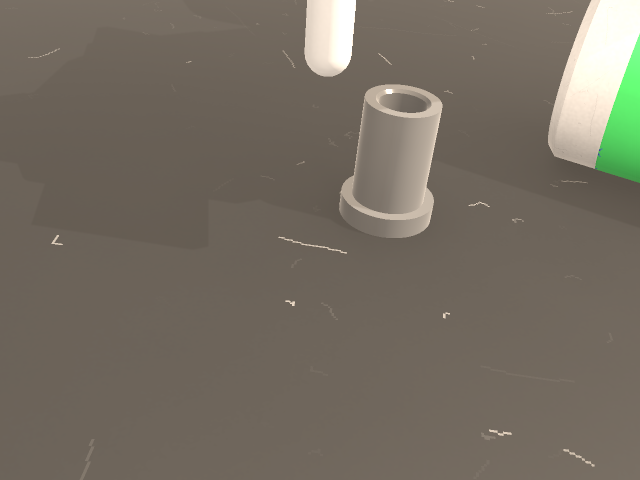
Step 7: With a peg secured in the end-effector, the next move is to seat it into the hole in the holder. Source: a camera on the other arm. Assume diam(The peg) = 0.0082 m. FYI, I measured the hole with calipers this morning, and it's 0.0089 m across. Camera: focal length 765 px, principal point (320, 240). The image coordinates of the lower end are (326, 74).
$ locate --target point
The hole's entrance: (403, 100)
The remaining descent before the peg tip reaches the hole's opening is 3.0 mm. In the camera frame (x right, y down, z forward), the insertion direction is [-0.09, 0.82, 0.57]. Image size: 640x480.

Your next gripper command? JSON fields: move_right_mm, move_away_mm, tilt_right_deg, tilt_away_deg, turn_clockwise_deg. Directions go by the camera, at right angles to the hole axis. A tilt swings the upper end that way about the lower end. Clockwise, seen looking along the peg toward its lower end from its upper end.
{"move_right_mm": 14.2, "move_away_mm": 0.1, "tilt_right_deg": 2, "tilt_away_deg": -1, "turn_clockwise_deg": 0}
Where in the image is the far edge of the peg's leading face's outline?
(327, 70)
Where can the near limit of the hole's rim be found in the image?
(403, 110)
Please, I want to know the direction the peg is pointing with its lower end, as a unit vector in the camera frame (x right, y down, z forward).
[-0.06, 0.83, 0.56]
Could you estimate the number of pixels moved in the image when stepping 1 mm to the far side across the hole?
2.3
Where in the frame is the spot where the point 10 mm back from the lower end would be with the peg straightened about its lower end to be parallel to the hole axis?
(332, 19)
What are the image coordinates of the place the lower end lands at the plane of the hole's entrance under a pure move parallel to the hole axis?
(324, 90)
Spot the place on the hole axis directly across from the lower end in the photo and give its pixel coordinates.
(406, 84)
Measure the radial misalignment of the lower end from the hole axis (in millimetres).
14.2
